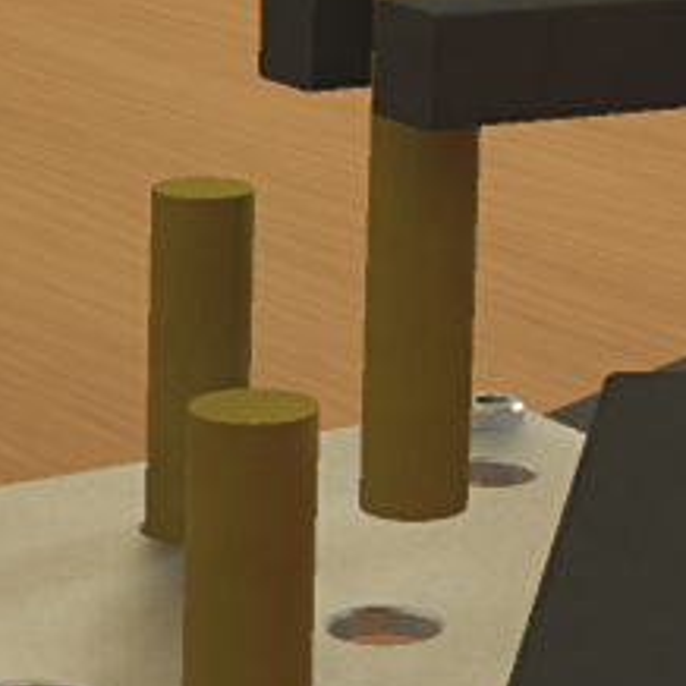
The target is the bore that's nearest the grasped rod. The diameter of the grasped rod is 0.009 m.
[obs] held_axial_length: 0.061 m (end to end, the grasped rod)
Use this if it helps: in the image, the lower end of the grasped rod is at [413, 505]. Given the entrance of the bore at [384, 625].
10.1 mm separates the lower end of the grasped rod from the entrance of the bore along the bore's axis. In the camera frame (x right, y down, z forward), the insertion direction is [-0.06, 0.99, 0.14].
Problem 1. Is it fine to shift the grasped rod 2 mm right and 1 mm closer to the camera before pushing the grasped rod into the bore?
Not yet. That move goes the wrong way. Shift the grasped rod 2 mm left and 1 mm closer to the camera. Then guide it straight in.
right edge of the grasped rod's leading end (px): [467, 505]
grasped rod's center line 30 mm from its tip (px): [424, 154]
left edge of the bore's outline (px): [328, 625]
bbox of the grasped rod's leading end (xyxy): [359, 489, 467, 522]
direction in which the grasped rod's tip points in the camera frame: [-0.06, 0.99, 0.14]
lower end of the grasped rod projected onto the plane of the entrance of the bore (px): [409, 621]
